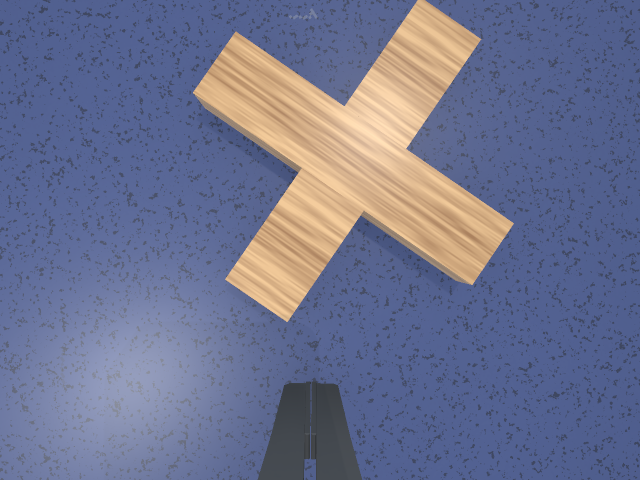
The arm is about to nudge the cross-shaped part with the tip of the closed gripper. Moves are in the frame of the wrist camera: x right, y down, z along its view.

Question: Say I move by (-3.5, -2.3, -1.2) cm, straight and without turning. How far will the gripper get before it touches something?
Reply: All the way
